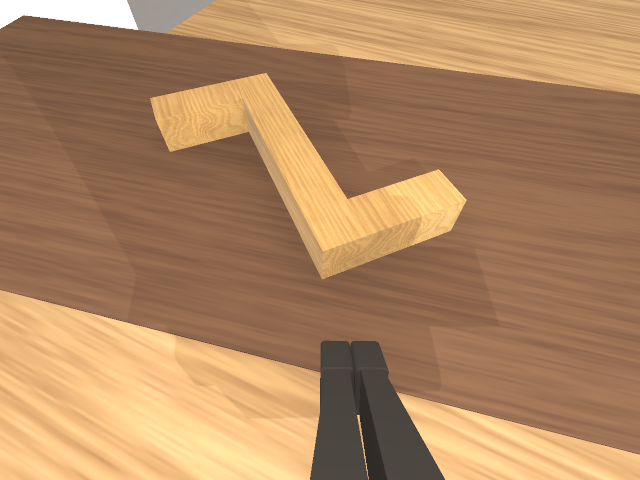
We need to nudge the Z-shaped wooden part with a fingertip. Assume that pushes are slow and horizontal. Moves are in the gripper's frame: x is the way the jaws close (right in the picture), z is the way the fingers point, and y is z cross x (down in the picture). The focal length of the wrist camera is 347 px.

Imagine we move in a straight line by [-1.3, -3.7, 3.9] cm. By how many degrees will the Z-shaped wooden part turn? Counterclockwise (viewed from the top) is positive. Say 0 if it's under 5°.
0

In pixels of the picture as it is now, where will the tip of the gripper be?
[311, 230]

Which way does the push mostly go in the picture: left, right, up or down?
up

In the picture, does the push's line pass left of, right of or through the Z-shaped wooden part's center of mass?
Through it

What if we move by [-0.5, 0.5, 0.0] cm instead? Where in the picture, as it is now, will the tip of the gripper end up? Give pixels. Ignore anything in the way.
[335, 374]
